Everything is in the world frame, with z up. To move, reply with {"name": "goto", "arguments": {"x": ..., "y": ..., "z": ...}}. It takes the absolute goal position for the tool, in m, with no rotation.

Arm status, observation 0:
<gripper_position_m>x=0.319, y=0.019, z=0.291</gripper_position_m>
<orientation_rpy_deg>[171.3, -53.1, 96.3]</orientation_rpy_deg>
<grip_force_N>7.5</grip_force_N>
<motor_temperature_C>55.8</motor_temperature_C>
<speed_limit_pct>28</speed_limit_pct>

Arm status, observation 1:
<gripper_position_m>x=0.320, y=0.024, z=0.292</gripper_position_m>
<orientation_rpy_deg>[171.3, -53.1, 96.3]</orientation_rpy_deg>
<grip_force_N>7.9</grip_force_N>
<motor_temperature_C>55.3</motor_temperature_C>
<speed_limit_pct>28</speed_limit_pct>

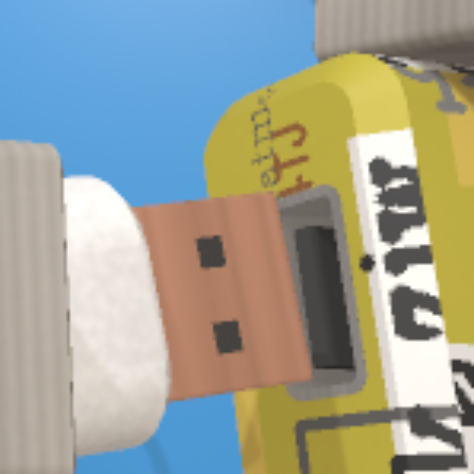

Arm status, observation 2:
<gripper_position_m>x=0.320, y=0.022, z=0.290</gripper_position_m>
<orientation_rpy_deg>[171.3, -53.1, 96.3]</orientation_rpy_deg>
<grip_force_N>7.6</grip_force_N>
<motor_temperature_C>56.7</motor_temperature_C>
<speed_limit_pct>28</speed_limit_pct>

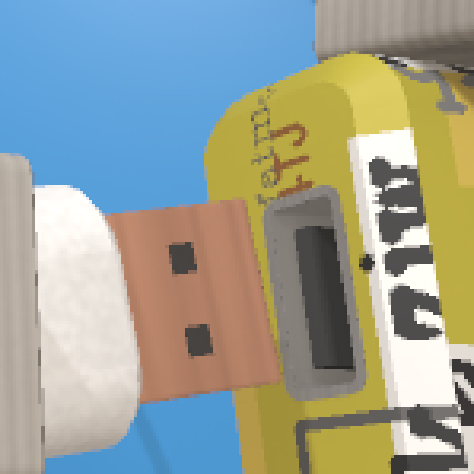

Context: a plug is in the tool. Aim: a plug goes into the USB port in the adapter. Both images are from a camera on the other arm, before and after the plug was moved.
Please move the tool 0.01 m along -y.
{"name": "goto", "arguments": {"x": 0.320, "y": 0.012, "z": 0.290}}
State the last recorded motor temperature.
56.7 C
